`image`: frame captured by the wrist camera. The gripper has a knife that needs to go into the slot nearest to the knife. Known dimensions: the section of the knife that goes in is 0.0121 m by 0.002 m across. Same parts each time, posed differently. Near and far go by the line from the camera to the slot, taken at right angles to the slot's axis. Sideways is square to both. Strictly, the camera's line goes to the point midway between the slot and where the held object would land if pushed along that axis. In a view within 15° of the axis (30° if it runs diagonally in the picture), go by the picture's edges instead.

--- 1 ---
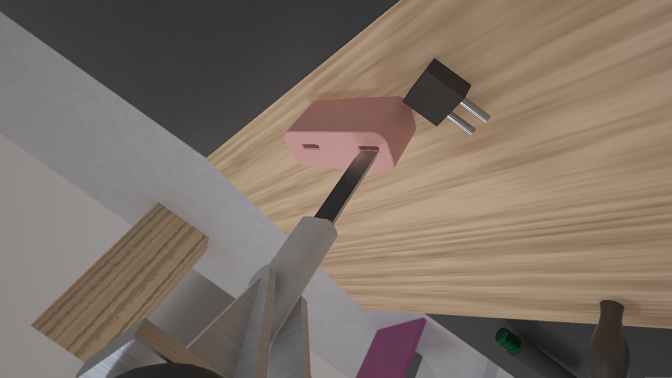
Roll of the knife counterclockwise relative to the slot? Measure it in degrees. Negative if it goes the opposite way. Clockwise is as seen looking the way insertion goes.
-1
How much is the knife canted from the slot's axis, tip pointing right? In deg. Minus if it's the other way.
0
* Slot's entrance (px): (368, 149)
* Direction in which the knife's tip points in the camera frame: [0.47, -0.68, 0.56]

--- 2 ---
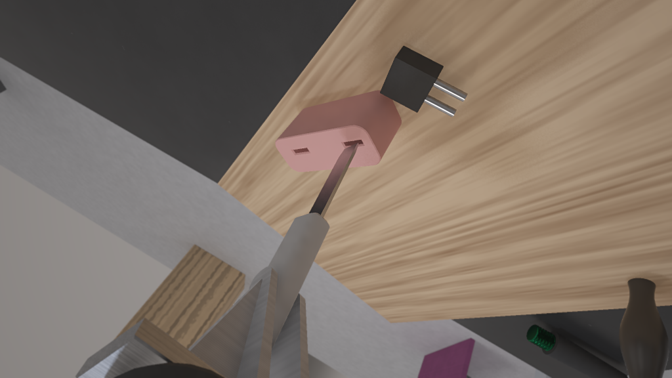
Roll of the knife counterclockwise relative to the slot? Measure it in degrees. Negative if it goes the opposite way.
13
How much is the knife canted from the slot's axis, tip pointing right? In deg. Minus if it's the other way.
-5
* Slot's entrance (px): (352, 143)
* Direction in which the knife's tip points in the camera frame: [0.36, -0.71, 0.60]
